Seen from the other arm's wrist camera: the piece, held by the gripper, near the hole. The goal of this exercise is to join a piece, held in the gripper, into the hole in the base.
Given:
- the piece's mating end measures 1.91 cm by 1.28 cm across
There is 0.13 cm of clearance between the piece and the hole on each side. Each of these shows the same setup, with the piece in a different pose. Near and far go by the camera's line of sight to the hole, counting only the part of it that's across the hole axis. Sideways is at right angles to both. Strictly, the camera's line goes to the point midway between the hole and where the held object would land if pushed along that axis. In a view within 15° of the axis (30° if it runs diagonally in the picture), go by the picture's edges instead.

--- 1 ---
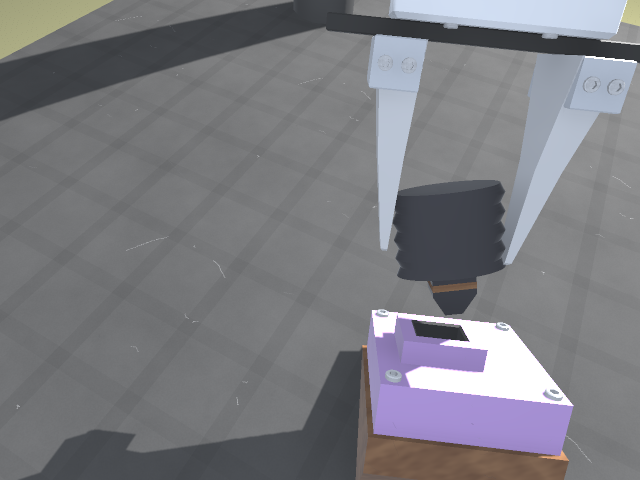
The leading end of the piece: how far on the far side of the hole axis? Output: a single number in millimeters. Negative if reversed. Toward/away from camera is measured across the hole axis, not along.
3.8

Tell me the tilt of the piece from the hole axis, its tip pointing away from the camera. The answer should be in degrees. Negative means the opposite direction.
7.3
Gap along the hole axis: 8.7 mm

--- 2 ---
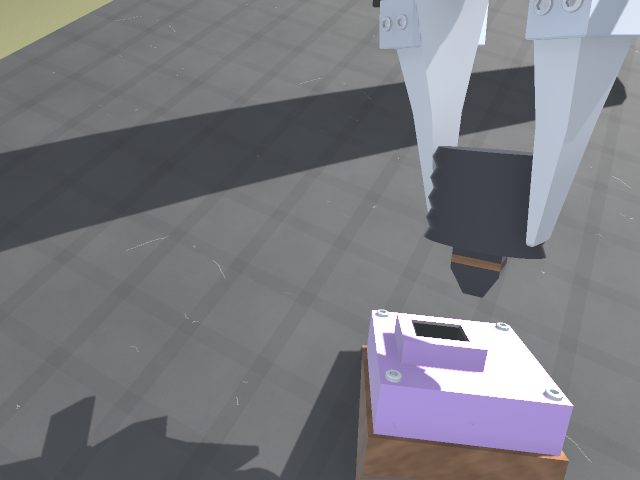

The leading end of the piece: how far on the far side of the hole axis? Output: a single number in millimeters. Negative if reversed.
-11.9

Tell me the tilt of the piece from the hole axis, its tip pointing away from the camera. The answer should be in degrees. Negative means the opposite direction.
2.4
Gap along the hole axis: 24.7 mm

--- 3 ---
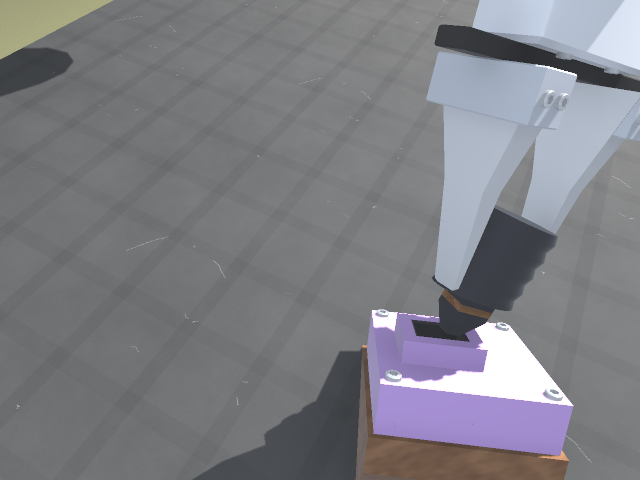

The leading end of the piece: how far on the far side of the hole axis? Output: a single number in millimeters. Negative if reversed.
-2.9
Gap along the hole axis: 1.8 mm

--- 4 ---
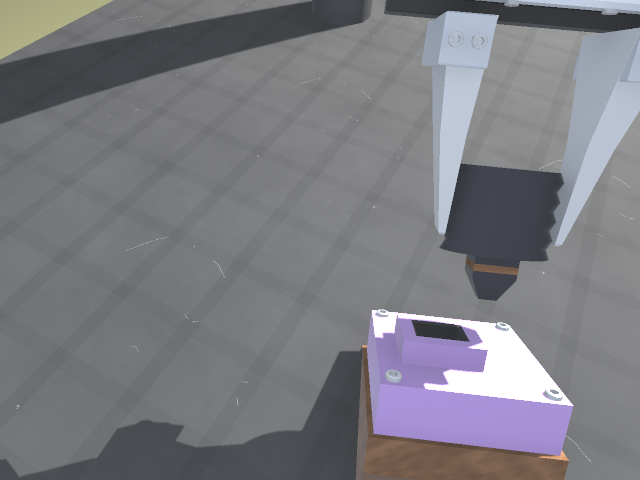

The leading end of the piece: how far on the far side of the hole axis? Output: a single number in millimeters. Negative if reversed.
6.7

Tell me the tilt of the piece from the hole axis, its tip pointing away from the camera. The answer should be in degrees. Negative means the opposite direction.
-2.6
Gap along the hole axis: 17.5 mm

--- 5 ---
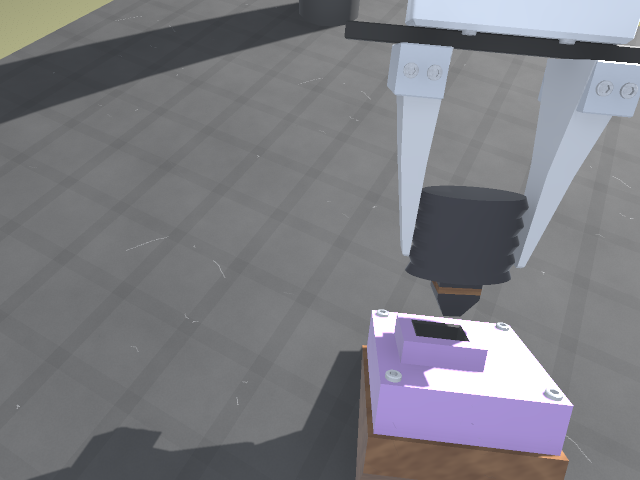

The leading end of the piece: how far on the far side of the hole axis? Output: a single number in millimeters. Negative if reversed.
6.2

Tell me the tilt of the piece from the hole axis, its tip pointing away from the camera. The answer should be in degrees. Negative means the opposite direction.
8.0
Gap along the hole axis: 6.8 mm

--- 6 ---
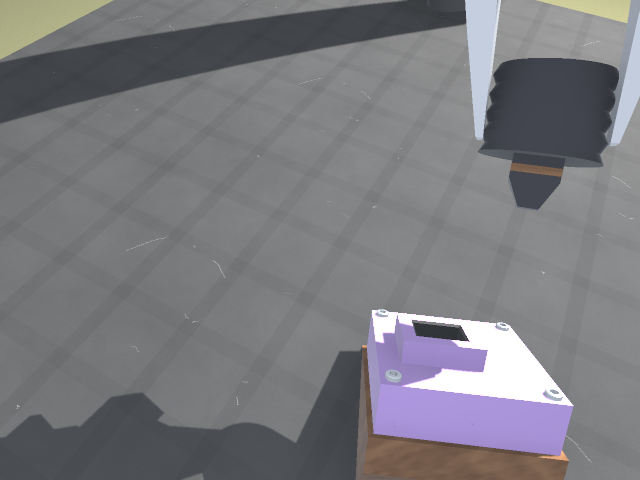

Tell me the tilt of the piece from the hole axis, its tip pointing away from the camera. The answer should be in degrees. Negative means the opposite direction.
-13.4
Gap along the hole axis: 60.8 mm

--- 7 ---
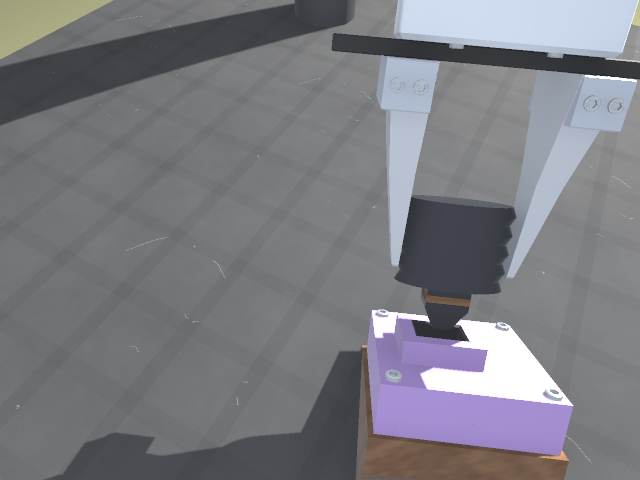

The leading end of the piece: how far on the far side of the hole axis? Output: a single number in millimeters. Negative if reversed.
0.0

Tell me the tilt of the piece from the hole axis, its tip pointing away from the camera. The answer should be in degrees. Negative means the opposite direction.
0.0
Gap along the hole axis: 1.8 mm

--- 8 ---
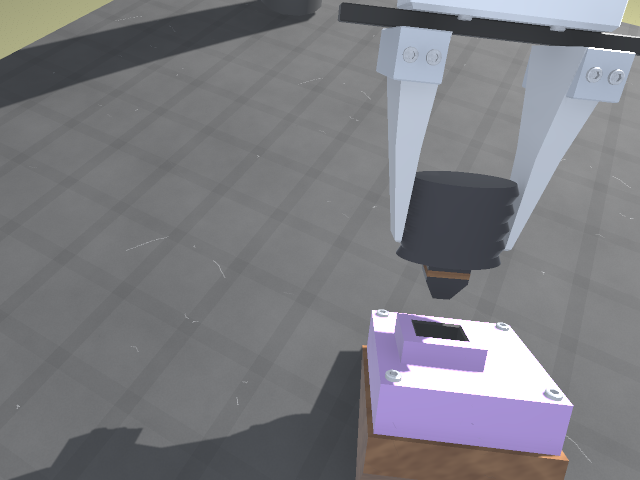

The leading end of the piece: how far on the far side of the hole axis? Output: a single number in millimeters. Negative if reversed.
11.2

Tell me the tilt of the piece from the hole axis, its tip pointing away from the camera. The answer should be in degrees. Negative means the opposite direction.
11.0
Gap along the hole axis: 12.5 mm
